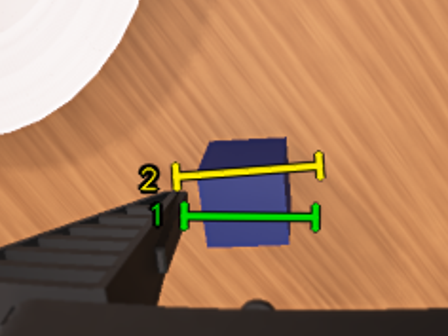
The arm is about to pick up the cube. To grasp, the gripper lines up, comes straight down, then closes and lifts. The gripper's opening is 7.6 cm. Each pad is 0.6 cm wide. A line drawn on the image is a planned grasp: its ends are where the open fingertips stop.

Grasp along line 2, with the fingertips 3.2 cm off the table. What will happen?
It's held firmly, and lifts cleanly.
